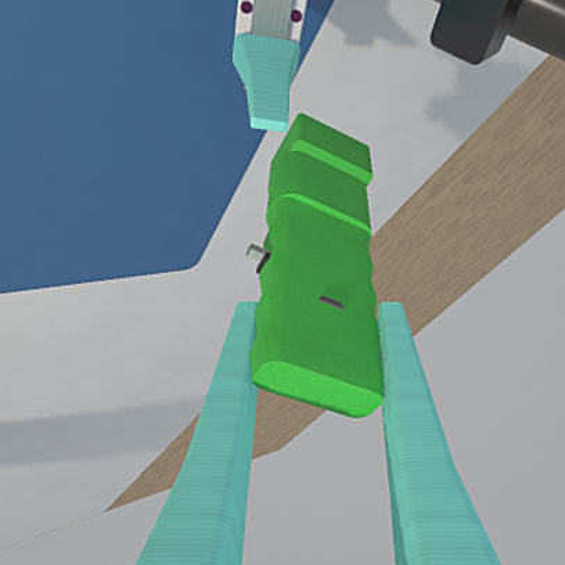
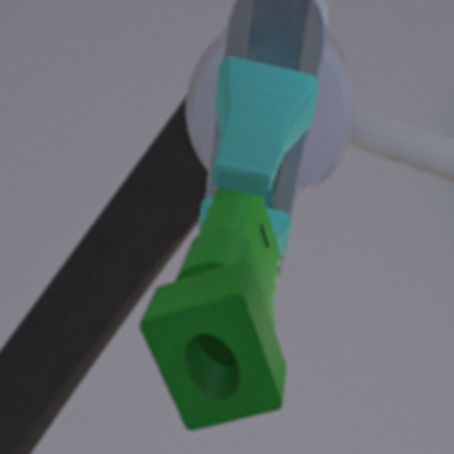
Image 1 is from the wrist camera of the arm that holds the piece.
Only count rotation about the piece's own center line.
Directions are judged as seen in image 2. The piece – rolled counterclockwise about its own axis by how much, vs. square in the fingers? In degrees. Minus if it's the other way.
28.5
